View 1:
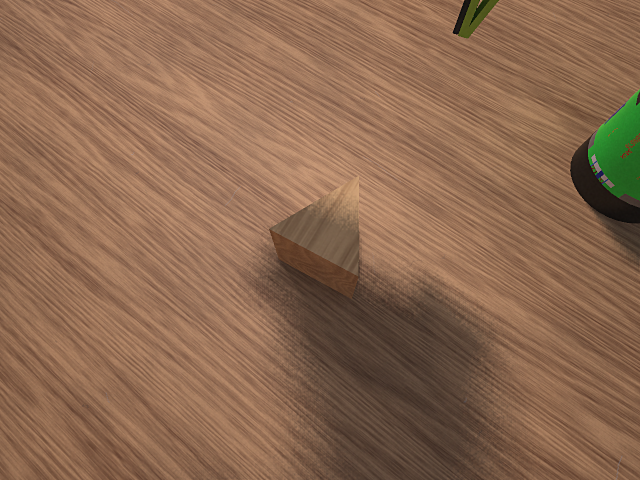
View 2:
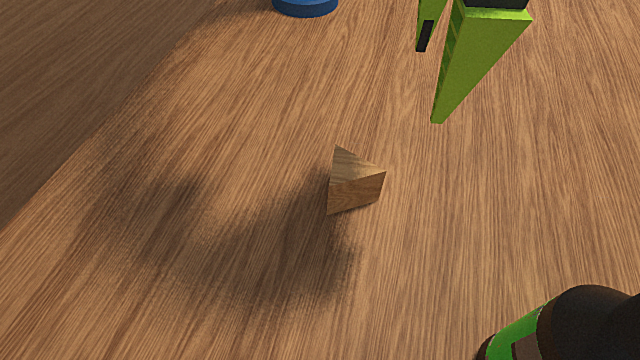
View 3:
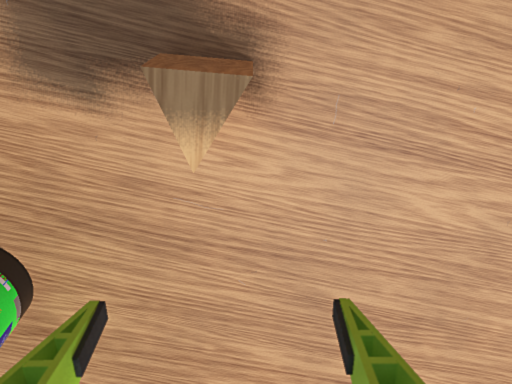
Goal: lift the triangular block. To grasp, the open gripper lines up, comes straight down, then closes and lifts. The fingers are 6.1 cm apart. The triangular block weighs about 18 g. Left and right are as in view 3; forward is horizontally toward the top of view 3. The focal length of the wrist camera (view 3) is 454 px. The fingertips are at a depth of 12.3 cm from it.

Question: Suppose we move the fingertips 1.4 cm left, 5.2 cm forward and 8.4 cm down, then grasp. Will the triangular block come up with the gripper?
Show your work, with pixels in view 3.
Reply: Open fingertips: (117, 67) and (272, 65)
Their height above the table: 2.1 cm
Way in: clear.
The fingers overlap it by 1.7 cm from their tips.
Width at the pads: 3.9 cm
Once gripped, the pads press on it head-on.
Weight: about 18 g
Center of mass: (201, 96), 1.3 cm horizontally from the middle of where it's gripped
The pads can hold that.
Answer: Yes.

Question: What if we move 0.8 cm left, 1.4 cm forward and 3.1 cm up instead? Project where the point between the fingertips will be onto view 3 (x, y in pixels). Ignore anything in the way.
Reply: (168, 351)
